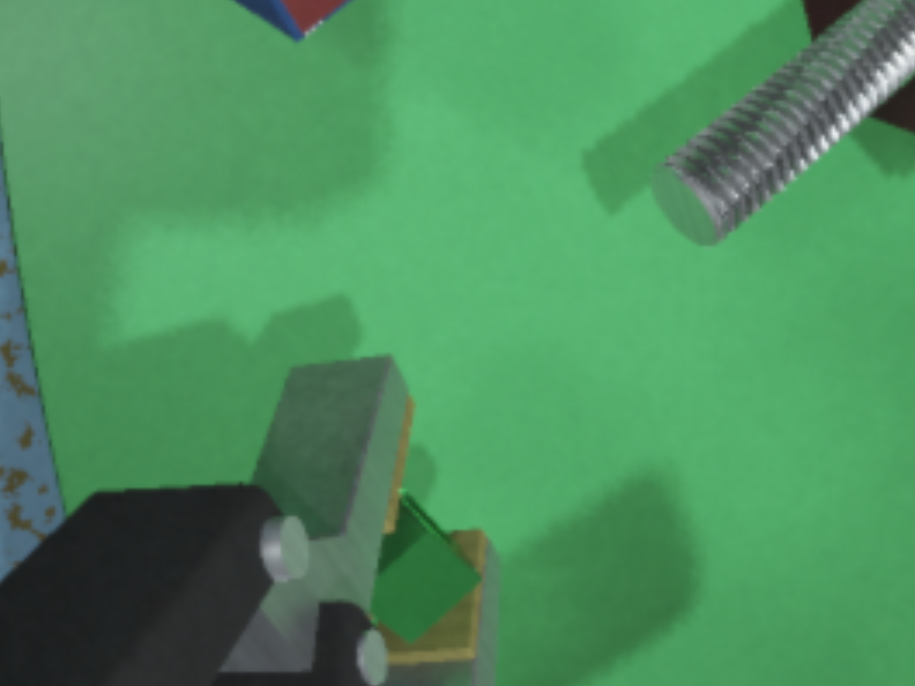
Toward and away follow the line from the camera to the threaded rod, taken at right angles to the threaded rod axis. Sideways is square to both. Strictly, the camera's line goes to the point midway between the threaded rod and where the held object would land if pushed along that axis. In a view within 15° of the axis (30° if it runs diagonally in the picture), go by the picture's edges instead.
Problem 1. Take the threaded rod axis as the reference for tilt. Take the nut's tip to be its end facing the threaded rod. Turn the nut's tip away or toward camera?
away
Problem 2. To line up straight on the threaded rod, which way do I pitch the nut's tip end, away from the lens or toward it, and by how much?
Away from the lens, 9°
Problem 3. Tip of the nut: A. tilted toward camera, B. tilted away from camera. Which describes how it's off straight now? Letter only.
A
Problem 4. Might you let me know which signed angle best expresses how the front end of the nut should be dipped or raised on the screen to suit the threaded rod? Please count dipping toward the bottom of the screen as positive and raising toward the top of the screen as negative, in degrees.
+5°
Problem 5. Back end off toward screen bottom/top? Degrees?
Toward screen bottom, 5°
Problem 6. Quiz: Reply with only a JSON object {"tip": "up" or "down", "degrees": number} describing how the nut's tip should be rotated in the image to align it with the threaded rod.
{"tip": "down", "degrees": 5}
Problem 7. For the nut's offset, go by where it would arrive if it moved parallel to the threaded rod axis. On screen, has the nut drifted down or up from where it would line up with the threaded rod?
Down
